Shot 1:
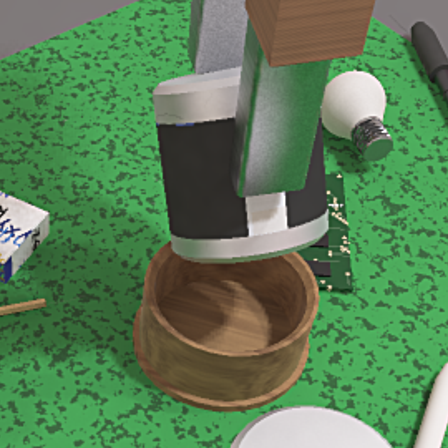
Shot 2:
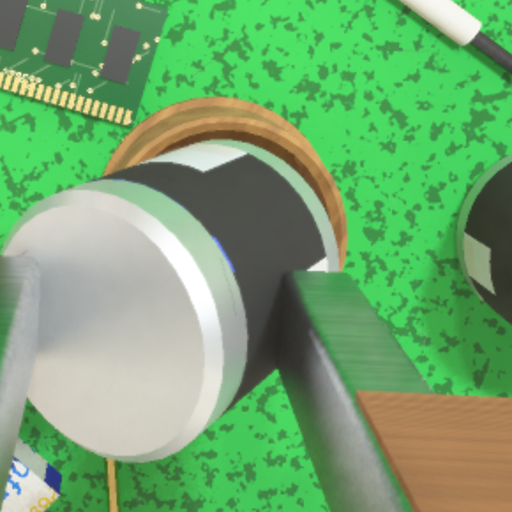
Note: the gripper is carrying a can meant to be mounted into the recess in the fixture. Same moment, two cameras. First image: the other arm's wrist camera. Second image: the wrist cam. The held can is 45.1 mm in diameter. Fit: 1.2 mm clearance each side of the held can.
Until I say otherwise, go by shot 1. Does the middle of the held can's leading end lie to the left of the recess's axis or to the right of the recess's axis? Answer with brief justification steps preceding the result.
Leading end at [249, 243], recess at [231, 287]
Gap along the axis ≈ 19.1 mm
Pushed straight in, it lands at [238, 287]
Its miss has a component of 7.5 px to the right
Scale that way ≈ 3.25 px/mm
Offset = 7.5 / 3.25 = 2.3 mm
Final answer: Right
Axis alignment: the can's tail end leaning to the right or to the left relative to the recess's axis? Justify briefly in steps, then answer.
Leading end at [249, 243]
30 mm back along its center line: [239, 139]
If it were straight, that would be at [268, 163]
The difference has a component of 34.4 px to the left
At about 3.67 px/mm, that's 34.4 / 3.67 = 9.4 mm
Its tail end leans asin(9.4 / 30) = 18° that way, so its leading end points to the right
Final answer: Left
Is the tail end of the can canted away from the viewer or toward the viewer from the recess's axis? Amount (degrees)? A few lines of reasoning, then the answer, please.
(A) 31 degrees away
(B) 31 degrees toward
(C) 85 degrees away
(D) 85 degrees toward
If it were straight, the can would be seen about 46° from end-on
It's seen about 77° from end-on
Its tail end leans 77 - 46 = 31° away from the viewer, so its leading end points toward the viewer
Final answer: A
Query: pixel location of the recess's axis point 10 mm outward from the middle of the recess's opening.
[236, 265]
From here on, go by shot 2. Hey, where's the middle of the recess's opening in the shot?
[225, 238]
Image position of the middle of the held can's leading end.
[236, 248]
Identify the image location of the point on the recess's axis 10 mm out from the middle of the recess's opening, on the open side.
[230, 249]
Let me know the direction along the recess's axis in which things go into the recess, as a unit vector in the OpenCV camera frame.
[-0.01, -0.08, 1.00]
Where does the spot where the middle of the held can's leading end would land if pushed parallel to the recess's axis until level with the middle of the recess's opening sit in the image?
[226, 227]
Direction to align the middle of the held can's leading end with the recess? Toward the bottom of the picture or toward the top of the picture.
Down
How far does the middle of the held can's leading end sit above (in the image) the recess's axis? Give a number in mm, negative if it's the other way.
2.4
